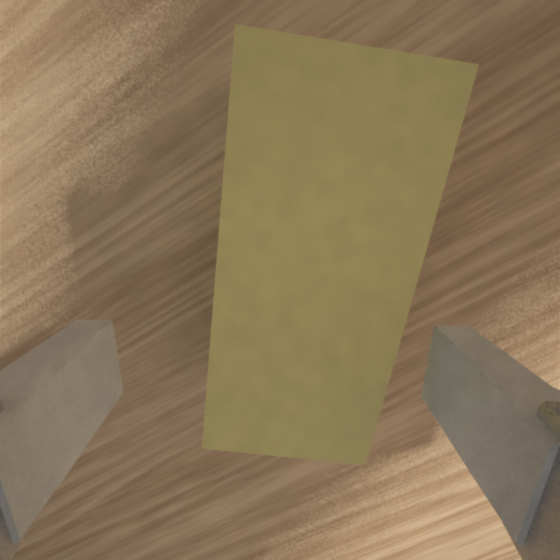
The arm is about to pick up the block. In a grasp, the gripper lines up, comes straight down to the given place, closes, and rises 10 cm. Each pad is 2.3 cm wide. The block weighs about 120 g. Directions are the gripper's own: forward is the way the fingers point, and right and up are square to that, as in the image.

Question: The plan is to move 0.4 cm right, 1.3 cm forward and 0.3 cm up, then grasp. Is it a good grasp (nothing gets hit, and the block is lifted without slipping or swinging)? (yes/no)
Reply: yes

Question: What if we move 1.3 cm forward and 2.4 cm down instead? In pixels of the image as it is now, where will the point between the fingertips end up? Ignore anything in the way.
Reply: (273, 401)
